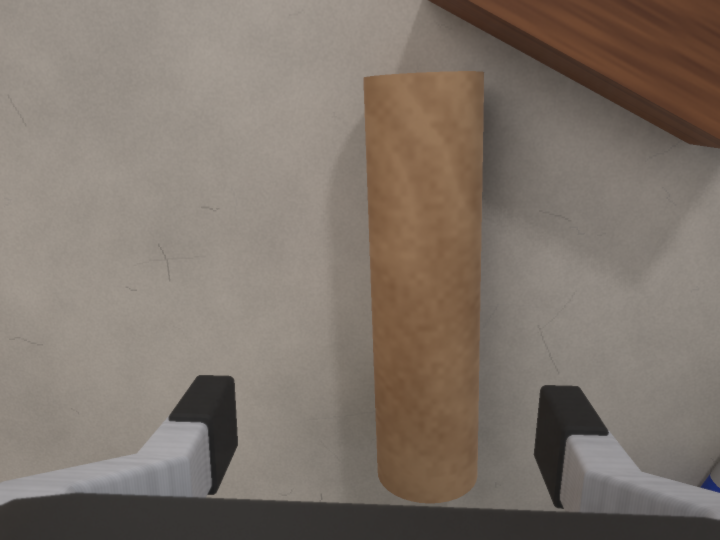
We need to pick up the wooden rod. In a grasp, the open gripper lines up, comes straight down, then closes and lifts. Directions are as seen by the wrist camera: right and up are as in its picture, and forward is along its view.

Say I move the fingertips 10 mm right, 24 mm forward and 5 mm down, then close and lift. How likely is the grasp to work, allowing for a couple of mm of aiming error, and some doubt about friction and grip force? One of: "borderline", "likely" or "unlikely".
borderline

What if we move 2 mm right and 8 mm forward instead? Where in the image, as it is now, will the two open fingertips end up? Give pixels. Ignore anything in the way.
(254, 403) and (536, 412)

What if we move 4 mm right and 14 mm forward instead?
(265, 397) and (534, 405)

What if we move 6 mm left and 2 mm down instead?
(209, 421) and (508, 431)
